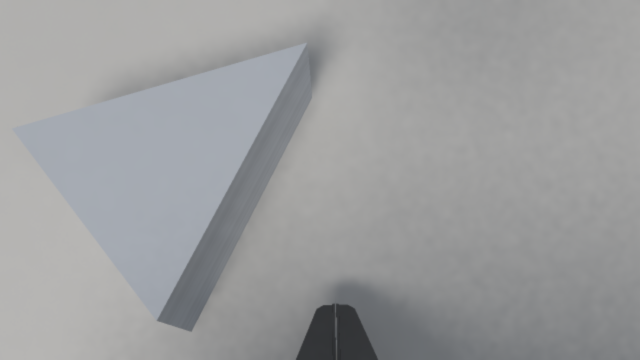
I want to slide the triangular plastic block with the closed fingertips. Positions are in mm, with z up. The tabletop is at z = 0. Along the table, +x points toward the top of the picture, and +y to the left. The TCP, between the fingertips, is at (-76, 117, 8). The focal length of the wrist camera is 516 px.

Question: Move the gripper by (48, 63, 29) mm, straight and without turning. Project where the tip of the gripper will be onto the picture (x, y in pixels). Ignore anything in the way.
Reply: (26, 56)

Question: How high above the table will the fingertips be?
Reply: 37 mm

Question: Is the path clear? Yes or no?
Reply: No

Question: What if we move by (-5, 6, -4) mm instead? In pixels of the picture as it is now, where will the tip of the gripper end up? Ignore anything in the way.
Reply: (309, 337)

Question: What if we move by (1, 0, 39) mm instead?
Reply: (334, 268)

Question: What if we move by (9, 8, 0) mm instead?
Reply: (298, 269)
